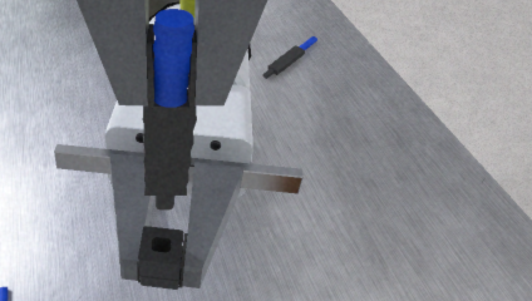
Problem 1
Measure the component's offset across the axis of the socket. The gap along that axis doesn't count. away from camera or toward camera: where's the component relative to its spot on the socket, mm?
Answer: away from camera, 9 mm
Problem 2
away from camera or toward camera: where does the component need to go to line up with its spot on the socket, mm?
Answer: toward camera, 9 mm
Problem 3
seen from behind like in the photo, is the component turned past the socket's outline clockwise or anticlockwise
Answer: anticlockwise
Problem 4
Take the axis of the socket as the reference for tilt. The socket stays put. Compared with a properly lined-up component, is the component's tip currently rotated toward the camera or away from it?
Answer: The tip is rotated 3.5° away from the camera.
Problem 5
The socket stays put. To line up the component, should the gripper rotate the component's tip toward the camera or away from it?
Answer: Rotate the tip 3.5° toward the camera.
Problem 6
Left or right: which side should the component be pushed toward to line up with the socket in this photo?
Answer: left
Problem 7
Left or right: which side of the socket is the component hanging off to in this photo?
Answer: right
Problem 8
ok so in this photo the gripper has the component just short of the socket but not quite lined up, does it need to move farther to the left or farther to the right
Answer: farther to the left
